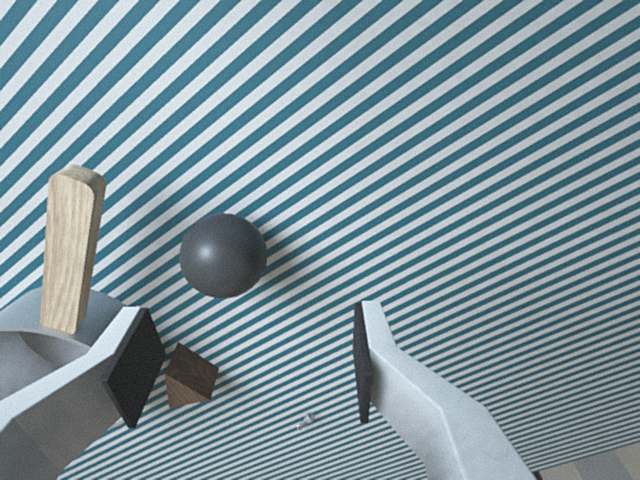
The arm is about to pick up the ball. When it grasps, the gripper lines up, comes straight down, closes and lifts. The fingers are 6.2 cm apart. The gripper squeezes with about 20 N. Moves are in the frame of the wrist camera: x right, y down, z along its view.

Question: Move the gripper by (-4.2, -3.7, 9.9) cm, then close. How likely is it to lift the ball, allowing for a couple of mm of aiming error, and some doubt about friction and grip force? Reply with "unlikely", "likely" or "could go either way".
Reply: unlikely

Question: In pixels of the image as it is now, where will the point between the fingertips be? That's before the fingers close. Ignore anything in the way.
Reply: (215, 225)

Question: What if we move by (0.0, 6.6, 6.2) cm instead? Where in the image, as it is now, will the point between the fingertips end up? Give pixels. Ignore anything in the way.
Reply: (278, 432)

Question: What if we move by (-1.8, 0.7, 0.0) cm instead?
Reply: (200, 352)
